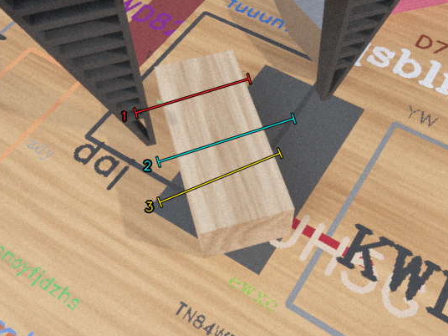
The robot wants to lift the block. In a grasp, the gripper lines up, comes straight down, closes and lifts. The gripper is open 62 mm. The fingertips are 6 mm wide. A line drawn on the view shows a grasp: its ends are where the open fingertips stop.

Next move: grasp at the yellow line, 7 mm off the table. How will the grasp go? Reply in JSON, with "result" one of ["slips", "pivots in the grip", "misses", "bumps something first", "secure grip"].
{"result": "secure grip"}
